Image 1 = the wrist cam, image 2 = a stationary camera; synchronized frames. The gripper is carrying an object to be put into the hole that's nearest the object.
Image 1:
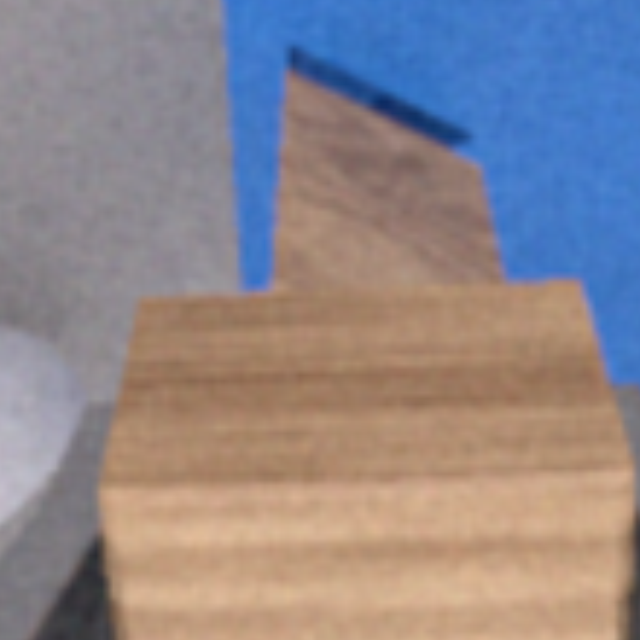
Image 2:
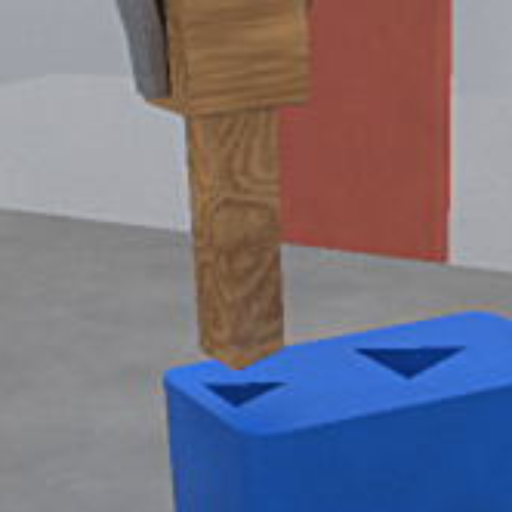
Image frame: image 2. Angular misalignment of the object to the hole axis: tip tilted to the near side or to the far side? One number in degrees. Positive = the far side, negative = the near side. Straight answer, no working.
0
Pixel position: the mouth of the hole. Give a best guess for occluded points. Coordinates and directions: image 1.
[353, 140]
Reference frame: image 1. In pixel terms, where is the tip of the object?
[354, 168]
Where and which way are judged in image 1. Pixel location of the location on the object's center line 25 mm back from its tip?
[357, 243]
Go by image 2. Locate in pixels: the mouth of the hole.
[241, 391]
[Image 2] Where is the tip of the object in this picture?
[239, 359]
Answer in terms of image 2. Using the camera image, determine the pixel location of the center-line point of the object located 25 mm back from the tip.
[235, 282]
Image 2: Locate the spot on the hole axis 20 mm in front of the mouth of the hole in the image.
[238, 331]
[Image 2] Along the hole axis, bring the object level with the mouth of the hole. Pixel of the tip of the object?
[241, 391]
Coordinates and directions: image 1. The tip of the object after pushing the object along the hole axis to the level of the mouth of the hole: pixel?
[353, 140]
